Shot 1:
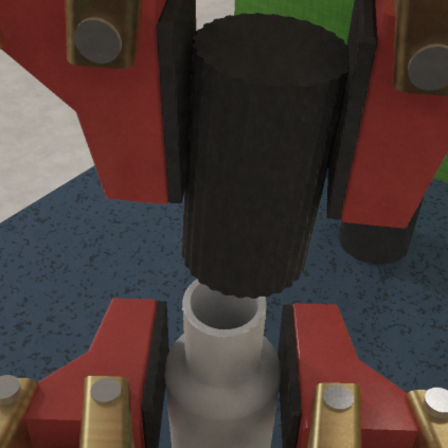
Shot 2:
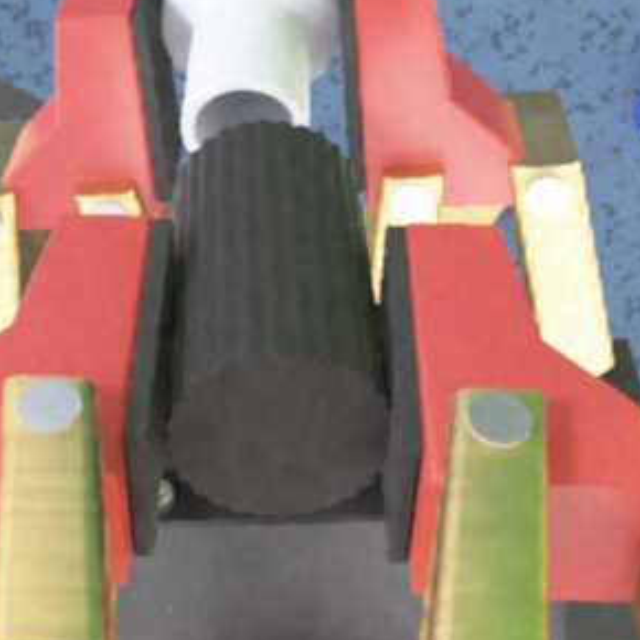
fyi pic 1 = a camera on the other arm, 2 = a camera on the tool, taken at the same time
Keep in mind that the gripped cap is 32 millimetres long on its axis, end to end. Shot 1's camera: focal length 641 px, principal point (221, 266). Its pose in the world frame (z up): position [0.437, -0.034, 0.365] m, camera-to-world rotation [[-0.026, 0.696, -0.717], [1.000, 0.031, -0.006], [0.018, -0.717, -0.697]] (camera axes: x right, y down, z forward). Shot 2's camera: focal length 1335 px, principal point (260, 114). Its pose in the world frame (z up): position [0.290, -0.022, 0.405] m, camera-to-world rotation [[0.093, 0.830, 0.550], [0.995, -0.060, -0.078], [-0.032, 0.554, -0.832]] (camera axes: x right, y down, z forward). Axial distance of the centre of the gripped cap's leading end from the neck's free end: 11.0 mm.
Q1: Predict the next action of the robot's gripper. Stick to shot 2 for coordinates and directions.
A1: Swing the gripped cap's rear end 3° left and 5° away from the camera, pivoting on its leading end. Shift the gripped cap 3 mm left and 1 mm away from the camera. Then push it straight on.
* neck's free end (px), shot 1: (224, 301)
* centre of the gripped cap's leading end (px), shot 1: (243, 253)
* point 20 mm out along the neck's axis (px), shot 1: (226, 209)
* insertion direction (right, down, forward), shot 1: [-0.01, 0.66, 0.75]
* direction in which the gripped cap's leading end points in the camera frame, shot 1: [-0.08, 0.72, 0.69]
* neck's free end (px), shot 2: (245, 131)
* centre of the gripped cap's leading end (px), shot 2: (266, 196)
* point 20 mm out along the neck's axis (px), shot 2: (236, 265)
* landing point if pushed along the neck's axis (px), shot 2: (269, 126)
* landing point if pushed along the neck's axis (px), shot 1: (240, 300)
